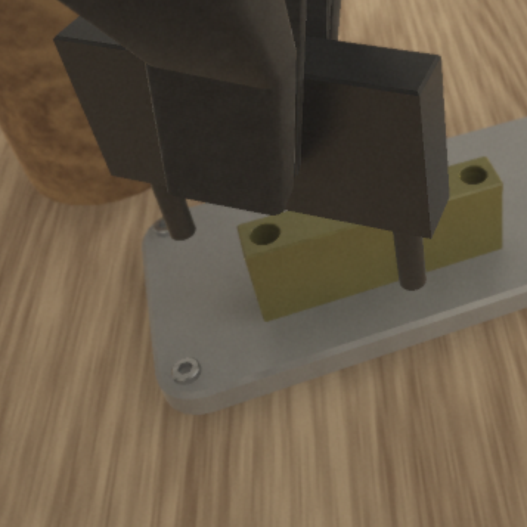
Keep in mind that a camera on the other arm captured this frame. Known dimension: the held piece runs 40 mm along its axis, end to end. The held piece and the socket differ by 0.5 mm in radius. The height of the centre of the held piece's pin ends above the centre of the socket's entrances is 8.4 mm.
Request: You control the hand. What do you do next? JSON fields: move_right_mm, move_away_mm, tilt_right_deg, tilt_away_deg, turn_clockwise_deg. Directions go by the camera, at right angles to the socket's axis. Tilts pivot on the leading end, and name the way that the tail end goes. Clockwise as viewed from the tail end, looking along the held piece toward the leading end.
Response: {"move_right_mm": 14.5, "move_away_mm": 17.1, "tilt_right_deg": 0, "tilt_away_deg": 0, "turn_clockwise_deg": -37}
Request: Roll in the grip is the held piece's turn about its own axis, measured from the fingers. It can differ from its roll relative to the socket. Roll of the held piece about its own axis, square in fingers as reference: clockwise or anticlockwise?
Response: Clockwise
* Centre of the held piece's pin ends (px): x=294, y=257
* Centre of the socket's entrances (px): x=372, y=203
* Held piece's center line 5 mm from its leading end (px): x=288, y=235
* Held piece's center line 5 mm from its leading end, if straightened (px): x=288, y=235
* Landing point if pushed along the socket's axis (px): x=302, y=291
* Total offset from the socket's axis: 22.4 mm
